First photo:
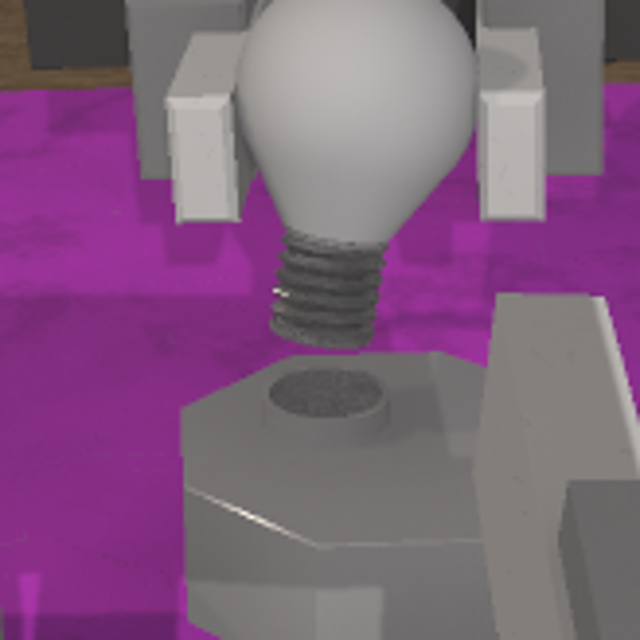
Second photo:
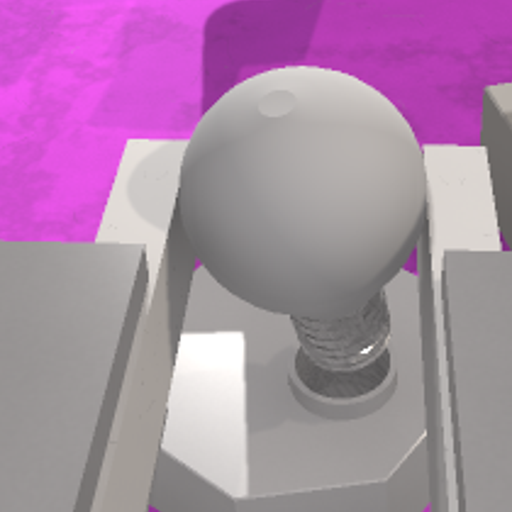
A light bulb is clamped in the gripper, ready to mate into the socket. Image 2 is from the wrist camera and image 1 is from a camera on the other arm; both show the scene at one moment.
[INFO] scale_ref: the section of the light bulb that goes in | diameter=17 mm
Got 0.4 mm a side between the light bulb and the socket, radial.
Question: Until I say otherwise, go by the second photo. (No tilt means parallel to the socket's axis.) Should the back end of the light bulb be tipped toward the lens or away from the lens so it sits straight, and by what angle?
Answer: Away from the lens, 9°

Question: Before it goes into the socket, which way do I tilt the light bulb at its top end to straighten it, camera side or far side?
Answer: Far side

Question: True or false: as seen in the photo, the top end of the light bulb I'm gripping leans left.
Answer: True

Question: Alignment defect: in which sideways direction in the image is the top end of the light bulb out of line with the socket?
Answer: Left

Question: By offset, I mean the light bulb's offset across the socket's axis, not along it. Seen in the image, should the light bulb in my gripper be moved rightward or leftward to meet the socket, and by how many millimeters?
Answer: Leftward, 0.9 mm

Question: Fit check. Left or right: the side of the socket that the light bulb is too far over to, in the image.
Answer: Right

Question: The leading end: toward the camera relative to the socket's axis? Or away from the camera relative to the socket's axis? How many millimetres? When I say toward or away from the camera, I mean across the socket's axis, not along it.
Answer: toward, 1.8 mm

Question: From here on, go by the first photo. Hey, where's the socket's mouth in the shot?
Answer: (325, 392)

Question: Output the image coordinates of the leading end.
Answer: (320, 333)

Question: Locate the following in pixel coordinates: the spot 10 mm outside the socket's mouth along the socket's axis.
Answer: (325, 334)

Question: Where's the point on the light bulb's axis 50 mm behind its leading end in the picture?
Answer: (368, 16)

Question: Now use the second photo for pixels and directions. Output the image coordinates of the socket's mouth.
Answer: (342, 361)

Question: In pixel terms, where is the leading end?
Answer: (346, 334)

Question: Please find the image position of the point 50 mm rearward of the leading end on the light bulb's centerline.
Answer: (288, 139)

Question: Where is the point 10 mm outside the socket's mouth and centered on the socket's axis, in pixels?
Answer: (340, 324)

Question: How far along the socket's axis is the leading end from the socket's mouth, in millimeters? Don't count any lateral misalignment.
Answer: 9.3 mm

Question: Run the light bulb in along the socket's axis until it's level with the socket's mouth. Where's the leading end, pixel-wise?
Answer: (347, 368)

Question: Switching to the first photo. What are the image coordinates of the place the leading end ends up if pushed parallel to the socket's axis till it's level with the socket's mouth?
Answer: (320, 387)

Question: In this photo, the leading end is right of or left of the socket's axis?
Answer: left

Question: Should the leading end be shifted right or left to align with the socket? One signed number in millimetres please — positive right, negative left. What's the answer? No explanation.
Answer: 0.9
